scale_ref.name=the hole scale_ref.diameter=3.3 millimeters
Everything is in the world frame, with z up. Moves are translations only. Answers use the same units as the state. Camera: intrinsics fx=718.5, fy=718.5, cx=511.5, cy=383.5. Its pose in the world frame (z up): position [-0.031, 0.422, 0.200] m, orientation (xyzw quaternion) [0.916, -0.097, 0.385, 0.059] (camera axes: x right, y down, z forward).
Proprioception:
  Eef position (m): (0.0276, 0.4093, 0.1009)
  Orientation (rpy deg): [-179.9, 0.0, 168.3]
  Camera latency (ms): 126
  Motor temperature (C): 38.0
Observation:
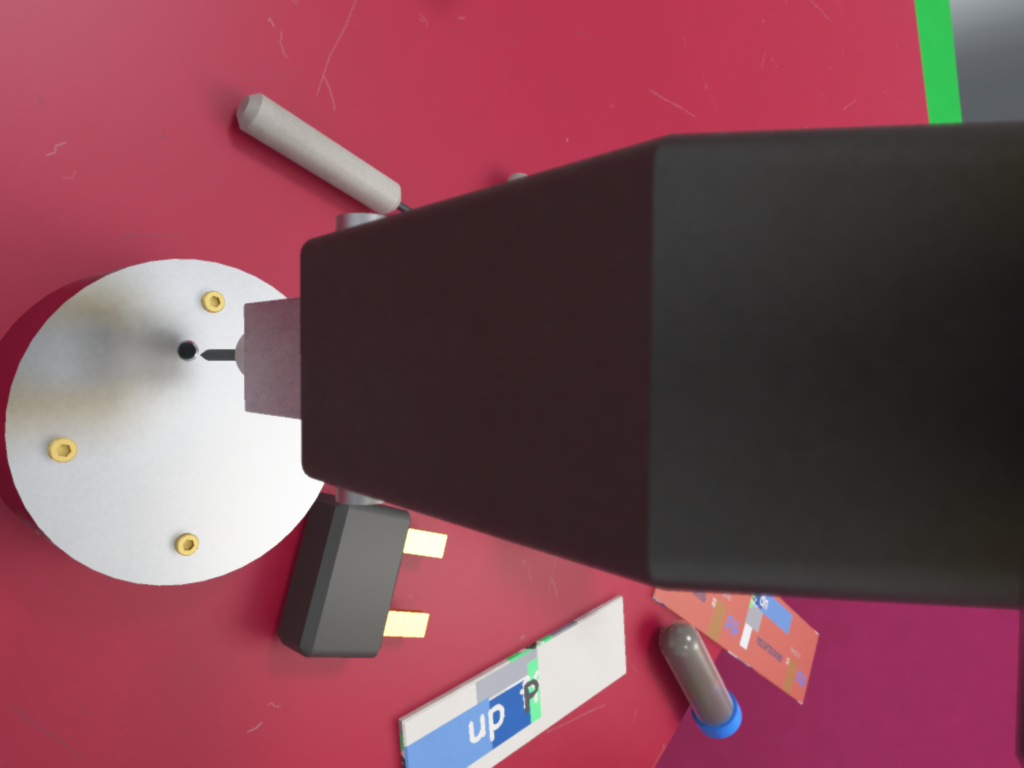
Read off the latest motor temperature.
38.0 C
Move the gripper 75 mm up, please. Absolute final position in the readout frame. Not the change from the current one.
(0.0276, 0.4093, 0.1759)
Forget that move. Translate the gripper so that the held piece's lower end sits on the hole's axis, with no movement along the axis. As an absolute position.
(0.0260, 0.4105, 0.1009)
